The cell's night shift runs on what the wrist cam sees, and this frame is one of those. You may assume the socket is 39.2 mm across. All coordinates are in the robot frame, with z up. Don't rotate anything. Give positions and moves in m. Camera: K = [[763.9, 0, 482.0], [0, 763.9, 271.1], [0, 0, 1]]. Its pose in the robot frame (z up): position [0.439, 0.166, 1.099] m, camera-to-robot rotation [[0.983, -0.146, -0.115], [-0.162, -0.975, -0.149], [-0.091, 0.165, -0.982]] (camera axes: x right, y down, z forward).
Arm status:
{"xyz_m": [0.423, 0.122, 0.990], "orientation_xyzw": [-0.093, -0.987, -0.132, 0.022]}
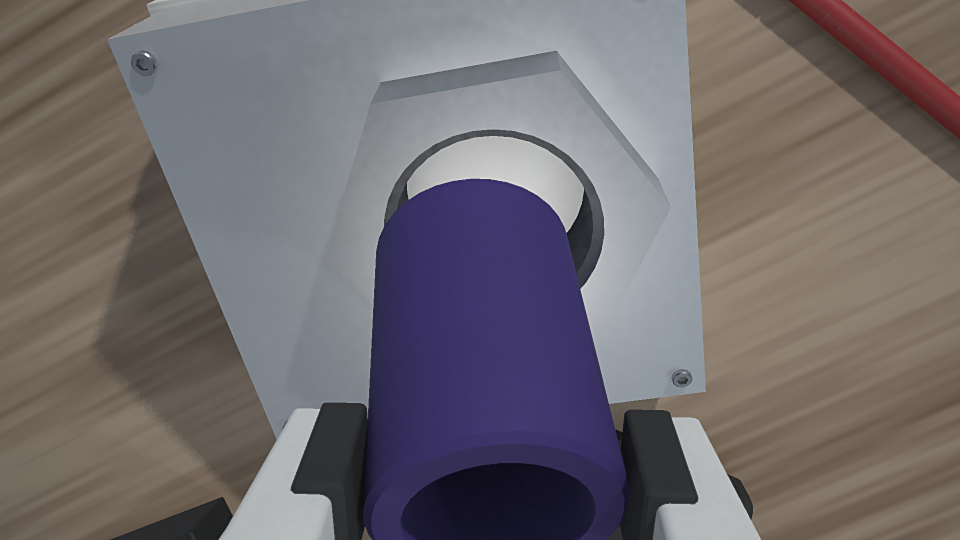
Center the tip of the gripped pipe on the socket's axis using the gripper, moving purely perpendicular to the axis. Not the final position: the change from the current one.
[0.004, 0.002, 0.001]
